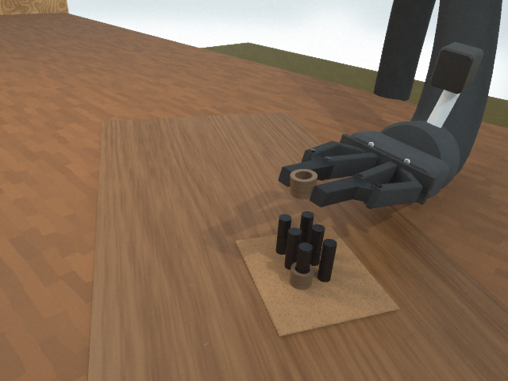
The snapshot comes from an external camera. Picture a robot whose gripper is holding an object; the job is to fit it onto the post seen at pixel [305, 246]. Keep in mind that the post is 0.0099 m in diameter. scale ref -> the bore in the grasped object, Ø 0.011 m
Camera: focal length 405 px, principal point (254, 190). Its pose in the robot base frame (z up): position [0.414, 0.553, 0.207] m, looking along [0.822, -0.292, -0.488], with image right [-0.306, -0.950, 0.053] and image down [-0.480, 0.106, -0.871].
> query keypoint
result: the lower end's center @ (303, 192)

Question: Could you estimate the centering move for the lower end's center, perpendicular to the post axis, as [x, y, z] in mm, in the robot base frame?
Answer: [0.7, -7.8, 0.0]
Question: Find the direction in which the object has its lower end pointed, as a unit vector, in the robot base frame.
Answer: [-0.01, -0.08, -1.00]
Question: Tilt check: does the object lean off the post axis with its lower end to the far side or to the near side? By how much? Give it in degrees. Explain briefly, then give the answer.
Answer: If it were straight, the object would be seen about 61° from end-on
It's seen about 59° from end-on
Its rear end leans 61 - 59 = 2° to the near side, so its lower end points to the far side
So: Far side, 2 deg
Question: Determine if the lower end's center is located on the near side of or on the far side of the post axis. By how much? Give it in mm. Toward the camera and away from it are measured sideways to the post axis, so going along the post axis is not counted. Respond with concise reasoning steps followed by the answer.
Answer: Lower end at (303, 192), post at (305, 246)
Gap along the axis ≈ 45.3 mm
Pushed straight on, it lands at (295, 249)
Its miss has a component of 3.7 px to the near side
Scale that way ≈ 0.85 px/mm
Offset = 3.7 / 0.85 = 4.4 mm
So: Near side, 4.4 mm
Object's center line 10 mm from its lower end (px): (303, 179)
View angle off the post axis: 54 deg
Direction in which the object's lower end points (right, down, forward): [0.03, 0.86, 0.50]
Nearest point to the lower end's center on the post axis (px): (313, 190)
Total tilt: 5 deg
